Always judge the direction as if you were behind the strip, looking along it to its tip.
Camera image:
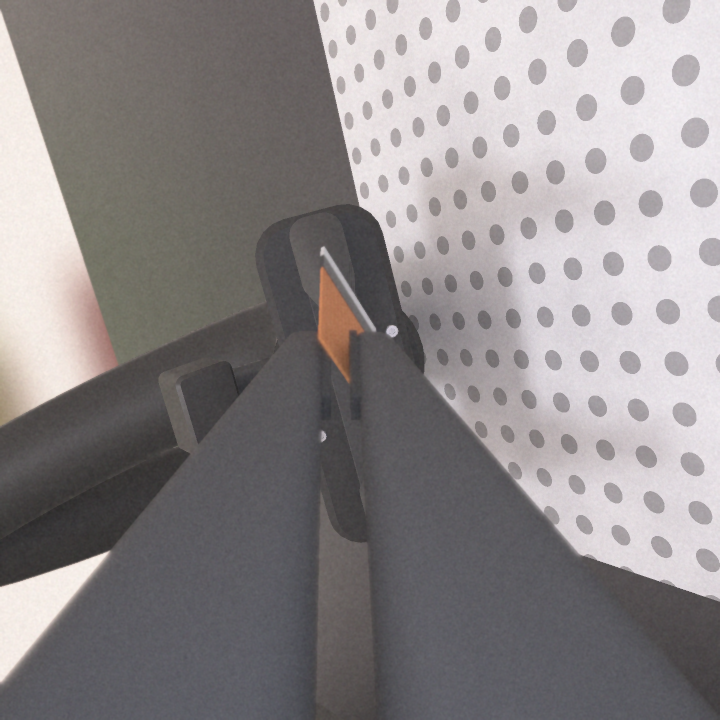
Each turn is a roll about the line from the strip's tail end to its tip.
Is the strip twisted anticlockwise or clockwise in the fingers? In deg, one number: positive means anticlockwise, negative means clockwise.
30.8
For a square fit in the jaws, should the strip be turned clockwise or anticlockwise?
clockwise
